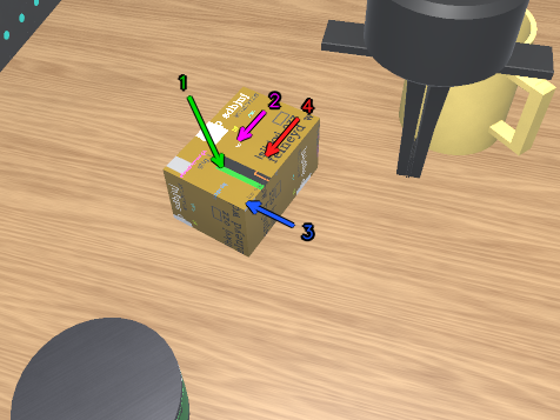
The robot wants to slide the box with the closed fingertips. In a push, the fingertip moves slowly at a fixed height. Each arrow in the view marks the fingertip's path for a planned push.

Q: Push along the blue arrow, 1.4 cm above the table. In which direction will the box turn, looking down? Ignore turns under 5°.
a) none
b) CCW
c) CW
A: c
